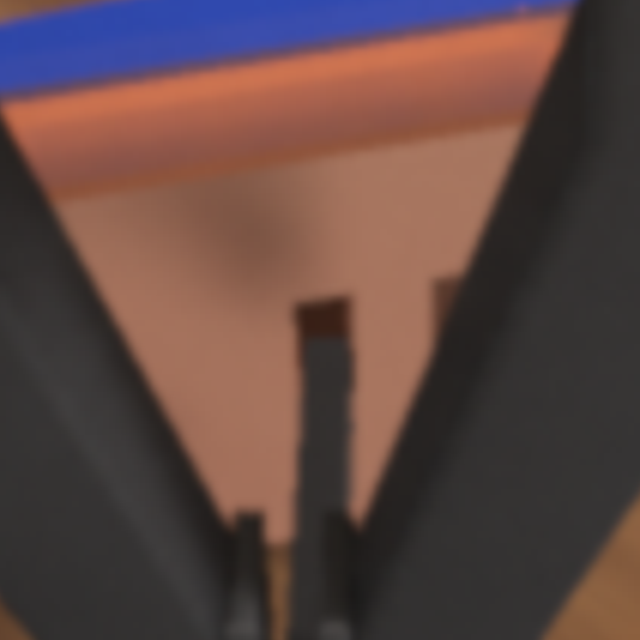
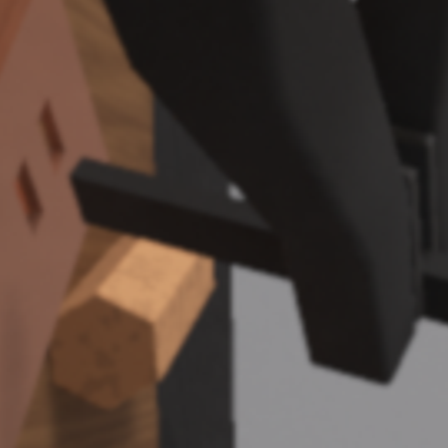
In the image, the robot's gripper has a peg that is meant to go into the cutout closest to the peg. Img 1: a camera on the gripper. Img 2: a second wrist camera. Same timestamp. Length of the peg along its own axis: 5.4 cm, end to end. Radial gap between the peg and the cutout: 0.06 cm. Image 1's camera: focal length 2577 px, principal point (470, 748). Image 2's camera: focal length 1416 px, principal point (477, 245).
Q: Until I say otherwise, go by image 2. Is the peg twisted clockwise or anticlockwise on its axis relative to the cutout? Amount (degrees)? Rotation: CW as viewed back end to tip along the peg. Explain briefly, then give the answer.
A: Across its tip, its midline runs from (75, 199) to (89, 180)
Matched to the cutout, that would run from (75, 199) to (89, 180)
So it's rolled about 0°
=> 0 degrees
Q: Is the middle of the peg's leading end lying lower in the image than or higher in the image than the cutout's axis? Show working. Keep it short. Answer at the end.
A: Tip at (82, 190), cutout at (29, 198)
Gap along the axis ≈ 7.8 mm
Pushed straight in, it lands at (18, 187)
Its miss has a component of 10.2 px toward the top of the picture
Scale that way ≈ 8.2 px/mm
Offset = 10.2 / 8.2 = 1.2 mm
=> Higher
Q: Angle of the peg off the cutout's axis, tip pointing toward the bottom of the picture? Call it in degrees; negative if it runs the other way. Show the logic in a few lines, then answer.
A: Tip at (82, 190)
30 mm back along its center line: (311, 253)
If it were straight, that would be at (329, 200)
The difference has a component of 52.6 px toward the bottom of the picture
At about 8.49 px/mm, that's 52.6 / 8.49 = 6.2 mm
Its back end leans asin(6.2 / 30) = 12° that way, so its tip points toward the top of the picture
=> -12
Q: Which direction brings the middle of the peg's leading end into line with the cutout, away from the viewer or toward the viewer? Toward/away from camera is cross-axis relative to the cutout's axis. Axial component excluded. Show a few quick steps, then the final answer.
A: Image 2: tip at (82, 190), cutout at (29, 198)
Image 1: tip at (329, 383), cutout at (325, 349)
Let g be the gap along the axis, d the offset away from image 2's camera, and s the offset downward in image 2
s ≈ -1.2 mm
In image 2 it looks 6.1 mm out along the axis: 0.94 g + 0.35 d = 6.1
In image 1 it looks -0.6 mm across the axis (right is positive): 0.48 d - 0.88 s = -0.6
Solving: g = 7.8 mm, d = -3.5 mm
=> Away
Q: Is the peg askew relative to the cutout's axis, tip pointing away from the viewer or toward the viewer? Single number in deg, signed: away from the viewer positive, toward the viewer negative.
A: 10
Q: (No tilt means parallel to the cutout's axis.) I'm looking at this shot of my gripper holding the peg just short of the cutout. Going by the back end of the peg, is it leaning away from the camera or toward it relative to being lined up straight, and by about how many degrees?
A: Toward the camera, 10°
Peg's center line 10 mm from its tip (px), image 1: (324, 477)
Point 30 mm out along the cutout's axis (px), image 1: (428, 622)
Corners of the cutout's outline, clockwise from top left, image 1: (292, 303), (352, 293), (356, 392), (299, 403)
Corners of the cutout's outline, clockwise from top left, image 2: (24, 157), (43, 211), (33, 237), (13, 184)
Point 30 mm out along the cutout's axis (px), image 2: (270, 208)
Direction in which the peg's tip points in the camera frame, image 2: [-0.94, -0.25, 0.22]
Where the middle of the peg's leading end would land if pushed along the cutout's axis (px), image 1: (305, 317)
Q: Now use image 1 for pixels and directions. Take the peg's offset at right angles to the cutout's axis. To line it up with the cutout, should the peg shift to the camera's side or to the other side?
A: the other side
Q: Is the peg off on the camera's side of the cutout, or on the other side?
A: the camera's side
